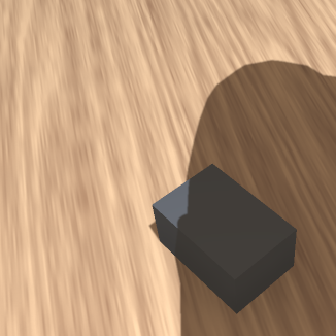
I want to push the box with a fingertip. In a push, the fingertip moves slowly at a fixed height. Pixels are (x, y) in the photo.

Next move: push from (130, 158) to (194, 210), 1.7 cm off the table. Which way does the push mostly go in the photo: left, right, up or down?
right

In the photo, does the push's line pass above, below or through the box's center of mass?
Through it

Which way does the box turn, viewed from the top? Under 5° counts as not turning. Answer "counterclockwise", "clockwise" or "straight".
straight
